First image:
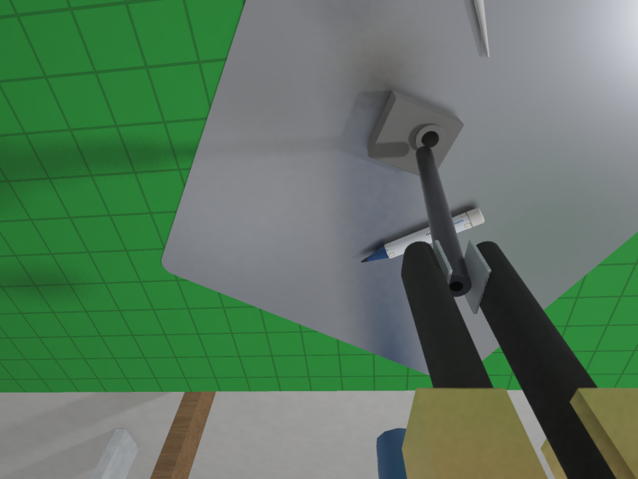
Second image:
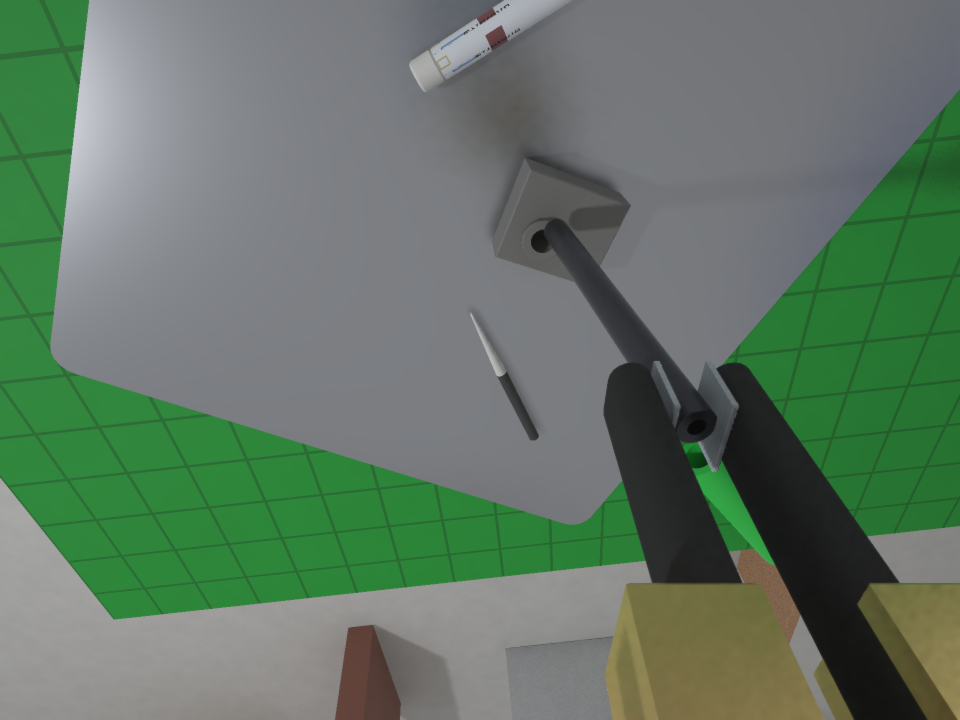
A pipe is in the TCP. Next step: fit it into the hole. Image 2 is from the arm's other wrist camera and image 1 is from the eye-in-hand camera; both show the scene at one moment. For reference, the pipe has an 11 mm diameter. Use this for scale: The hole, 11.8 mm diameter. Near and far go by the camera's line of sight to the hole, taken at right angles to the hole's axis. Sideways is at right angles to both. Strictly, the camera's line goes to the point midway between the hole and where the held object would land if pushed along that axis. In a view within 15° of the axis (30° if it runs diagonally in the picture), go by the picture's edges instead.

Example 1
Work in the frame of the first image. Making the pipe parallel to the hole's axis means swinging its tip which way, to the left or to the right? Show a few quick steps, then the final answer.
Tip at (424,153)
50 mm back along its center line: (431,185)
If it were straight, that would be at (439,185)
The difference has a component of 6.6 px to the left
At about 1.86 px/mm, that's 6.6 / 1.86 = 3.5 mm
Its back end leans asin(3.5 / 50) = 4° that way, so its tip points to the right
=> left

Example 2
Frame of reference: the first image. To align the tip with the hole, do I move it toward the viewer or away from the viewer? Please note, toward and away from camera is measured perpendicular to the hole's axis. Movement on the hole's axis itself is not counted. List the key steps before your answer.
The first image: tip at (424,153), hole at (430,139)
The second image: tip at (555,230), hole at (543,241)
Let g be the gap along the axis, d the offset away from the first image's camera, and s the offset to the right in the first image
s ≈ -7.7 mm
In the first image it looks 6.1 mm out along the axis: 0.38 g + 0.92 d + 0.03 s = 6.1
In the second image it looks -2.0 mm out along the axis: 0.4 g - 0.9 d + 0.15 s = -2.0
Solving: g = 6.9 mm, d = 4.0 mm
=> toward

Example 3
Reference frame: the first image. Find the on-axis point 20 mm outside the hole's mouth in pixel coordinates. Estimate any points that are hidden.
(436,149)

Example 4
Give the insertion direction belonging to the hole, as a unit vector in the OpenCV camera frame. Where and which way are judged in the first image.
[0.06, -0.55, 0.83]

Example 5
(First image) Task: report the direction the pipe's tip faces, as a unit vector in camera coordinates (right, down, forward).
[0.14, -0.55, 0.82]

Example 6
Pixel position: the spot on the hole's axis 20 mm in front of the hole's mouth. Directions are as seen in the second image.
(550,258)

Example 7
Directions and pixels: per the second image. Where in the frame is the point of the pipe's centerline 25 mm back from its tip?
(571,252)

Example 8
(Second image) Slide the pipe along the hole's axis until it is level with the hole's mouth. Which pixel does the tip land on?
(553,225)

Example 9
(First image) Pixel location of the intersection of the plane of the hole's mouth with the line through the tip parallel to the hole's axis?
(422,150)

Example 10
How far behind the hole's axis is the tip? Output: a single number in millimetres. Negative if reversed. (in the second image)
-5.0

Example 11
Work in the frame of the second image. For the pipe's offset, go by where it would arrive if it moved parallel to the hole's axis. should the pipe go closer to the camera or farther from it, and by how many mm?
farther from the camera, 5.0 mm
